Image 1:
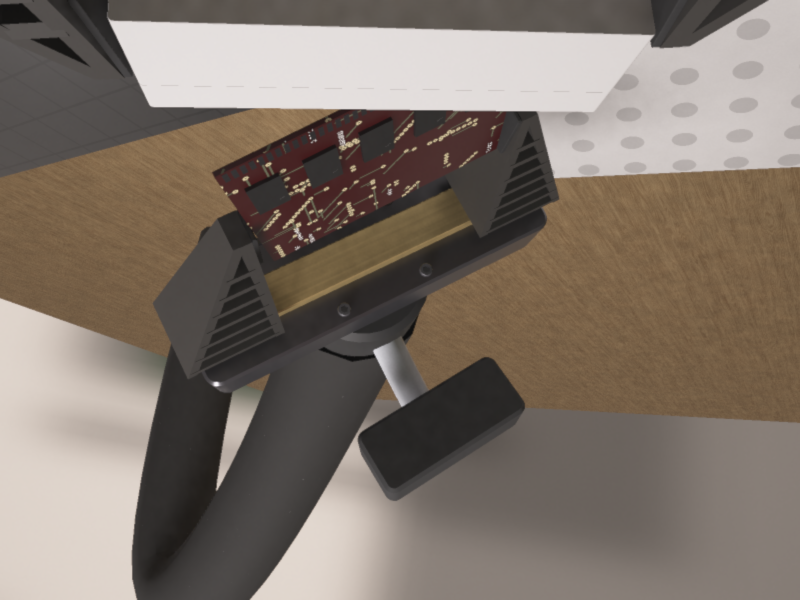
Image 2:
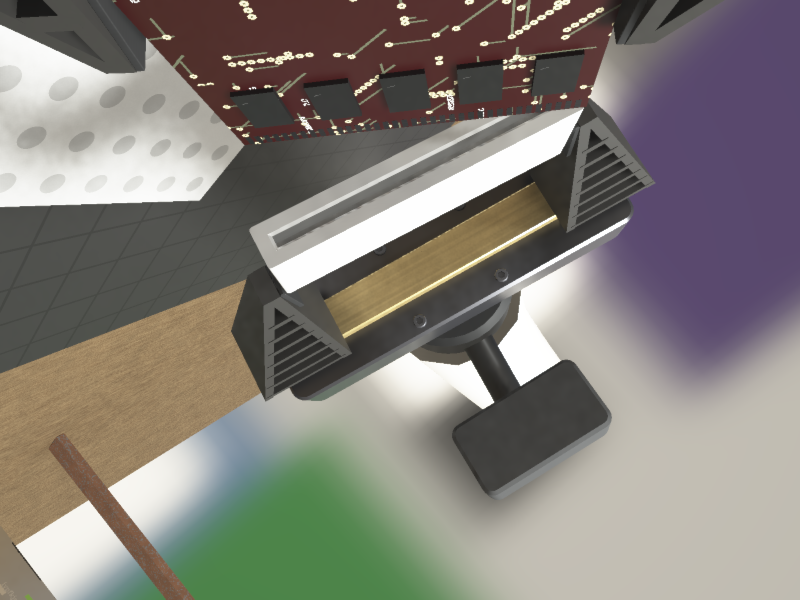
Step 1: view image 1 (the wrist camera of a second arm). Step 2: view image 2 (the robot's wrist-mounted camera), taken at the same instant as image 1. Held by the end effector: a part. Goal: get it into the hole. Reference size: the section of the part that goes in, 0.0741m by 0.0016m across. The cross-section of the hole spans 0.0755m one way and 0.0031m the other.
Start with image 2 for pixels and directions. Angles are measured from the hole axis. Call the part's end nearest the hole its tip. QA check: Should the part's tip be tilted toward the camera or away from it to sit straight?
The tip should be tilted 4° toward the camera.
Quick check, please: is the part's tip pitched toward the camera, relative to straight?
No
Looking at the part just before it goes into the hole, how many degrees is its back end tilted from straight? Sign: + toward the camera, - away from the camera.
+4°
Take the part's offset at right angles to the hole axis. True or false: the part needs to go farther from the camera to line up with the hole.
False
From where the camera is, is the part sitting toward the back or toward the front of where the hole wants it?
back
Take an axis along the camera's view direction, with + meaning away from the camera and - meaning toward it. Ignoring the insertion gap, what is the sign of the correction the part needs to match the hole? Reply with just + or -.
-
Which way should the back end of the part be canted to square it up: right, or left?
It should be canted right.
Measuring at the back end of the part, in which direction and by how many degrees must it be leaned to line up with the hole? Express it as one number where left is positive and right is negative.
-7°
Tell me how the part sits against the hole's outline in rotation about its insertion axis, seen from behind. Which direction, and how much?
Clockwise, 25 degrees
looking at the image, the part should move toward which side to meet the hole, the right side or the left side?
the right side
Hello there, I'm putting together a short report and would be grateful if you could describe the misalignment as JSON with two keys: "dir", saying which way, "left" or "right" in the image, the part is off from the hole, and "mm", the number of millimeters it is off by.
{"dir": "left", "mm": 2.5}
